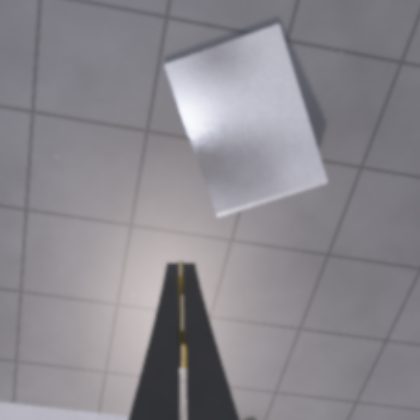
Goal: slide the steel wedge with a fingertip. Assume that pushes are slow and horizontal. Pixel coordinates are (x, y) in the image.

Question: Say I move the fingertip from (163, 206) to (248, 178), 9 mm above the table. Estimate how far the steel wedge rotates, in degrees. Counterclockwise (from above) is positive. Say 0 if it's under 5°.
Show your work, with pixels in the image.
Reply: In the image, it goes mostly right.
The center of mass is at (251, 138).
The push's line passes below the center of mass.
Pushing right, below the center of mass, turns it counterclockwise.
Answer: 23
